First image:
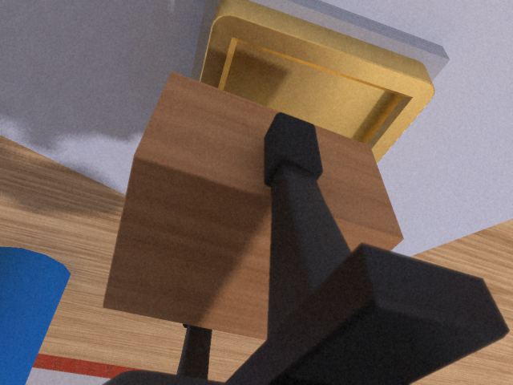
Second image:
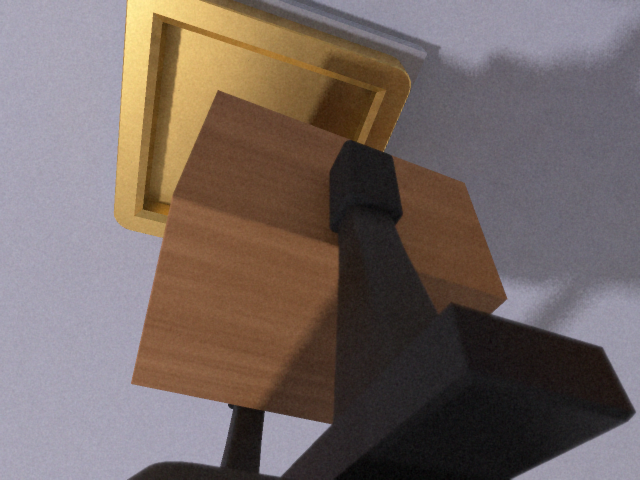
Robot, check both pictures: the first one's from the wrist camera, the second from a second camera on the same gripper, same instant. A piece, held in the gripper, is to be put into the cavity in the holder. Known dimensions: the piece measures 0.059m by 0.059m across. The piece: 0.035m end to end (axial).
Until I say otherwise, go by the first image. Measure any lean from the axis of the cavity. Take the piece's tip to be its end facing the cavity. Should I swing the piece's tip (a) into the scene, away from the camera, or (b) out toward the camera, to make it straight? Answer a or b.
b

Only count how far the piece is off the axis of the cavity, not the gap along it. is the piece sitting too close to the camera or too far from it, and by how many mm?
too close to the camera, 6.3 mm

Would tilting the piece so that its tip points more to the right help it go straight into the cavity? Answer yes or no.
yes

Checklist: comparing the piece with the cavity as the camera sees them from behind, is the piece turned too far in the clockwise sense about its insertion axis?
Yes

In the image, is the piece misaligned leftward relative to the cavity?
Yes

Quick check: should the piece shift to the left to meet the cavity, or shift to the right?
It should shift to the right.

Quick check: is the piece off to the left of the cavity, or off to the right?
It's off to the left.
